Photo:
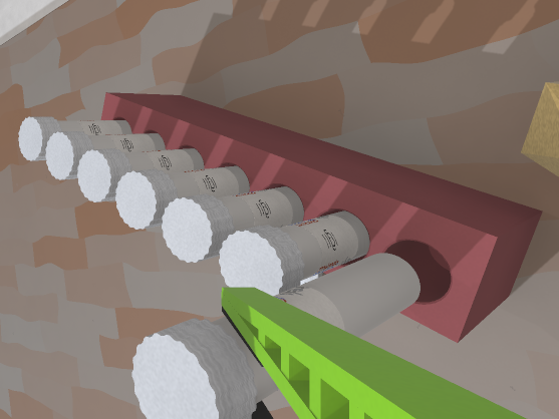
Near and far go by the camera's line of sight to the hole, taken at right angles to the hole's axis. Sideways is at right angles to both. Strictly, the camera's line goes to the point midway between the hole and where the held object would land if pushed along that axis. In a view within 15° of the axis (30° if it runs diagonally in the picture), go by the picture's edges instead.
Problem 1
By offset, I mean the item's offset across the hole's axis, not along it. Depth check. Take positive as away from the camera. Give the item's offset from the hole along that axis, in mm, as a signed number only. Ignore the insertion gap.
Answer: +3.1
